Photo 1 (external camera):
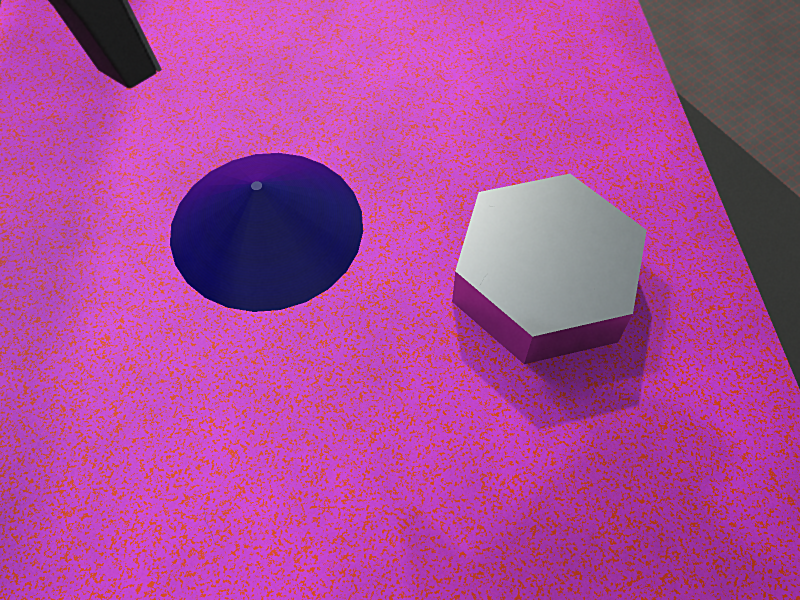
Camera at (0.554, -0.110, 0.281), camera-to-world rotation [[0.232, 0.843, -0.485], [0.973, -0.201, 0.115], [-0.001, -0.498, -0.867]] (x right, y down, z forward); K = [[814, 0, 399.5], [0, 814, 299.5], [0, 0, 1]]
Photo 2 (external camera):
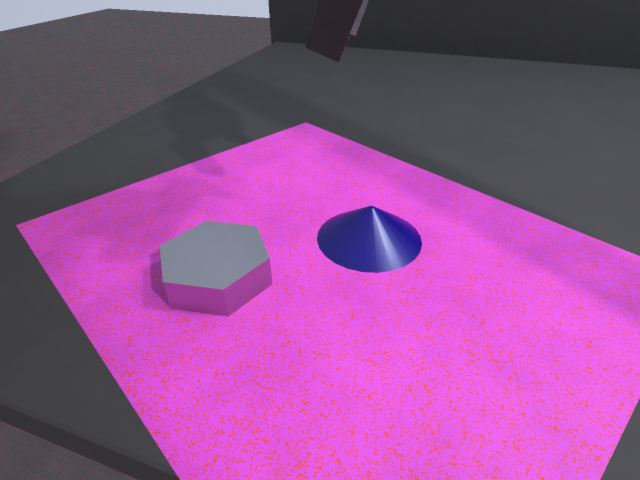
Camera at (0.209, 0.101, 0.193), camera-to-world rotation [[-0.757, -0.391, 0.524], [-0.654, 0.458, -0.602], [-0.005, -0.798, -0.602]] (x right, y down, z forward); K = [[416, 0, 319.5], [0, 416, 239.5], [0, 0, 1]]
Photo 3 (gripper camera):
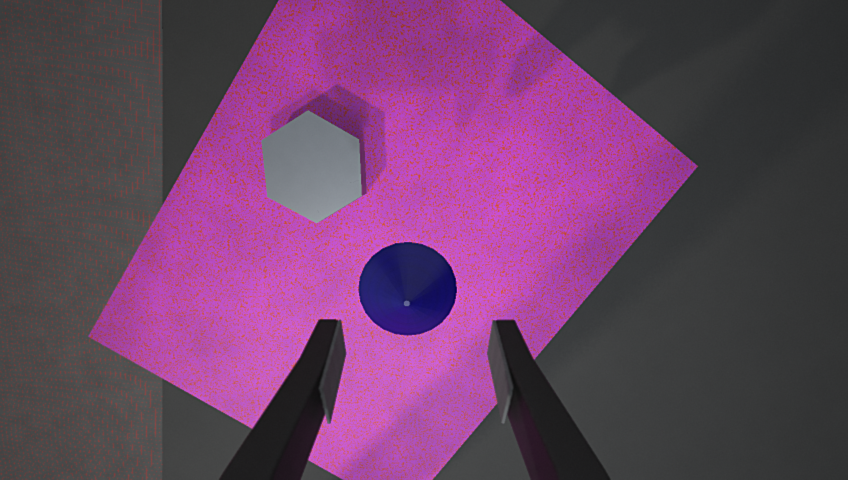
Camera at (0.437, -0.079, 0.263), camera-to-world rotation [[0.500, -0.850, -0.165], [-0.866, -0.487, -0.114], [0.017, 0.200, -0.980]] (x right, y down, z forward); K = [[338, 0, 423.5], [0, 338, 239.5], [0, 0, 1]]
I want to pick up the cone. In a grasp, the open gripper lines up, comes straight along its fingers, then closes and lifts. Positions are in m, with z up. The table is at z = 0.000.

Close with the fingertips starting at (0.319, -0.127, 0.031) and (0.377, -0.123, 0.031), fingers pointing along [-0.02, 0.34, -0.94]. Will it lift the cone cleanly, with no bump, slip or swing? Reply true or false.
false
